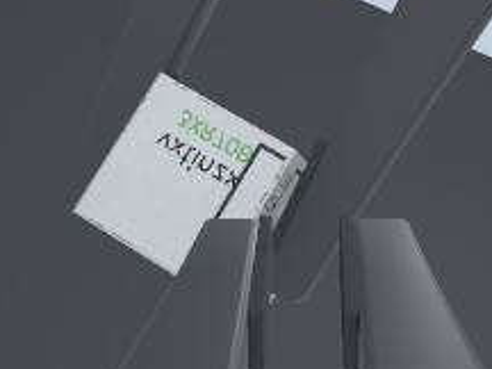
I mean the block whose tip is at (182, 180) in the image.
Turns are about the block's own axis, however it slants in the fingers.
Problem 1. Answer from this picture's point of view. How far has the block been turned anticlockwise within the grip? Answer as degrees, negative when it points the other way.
-5
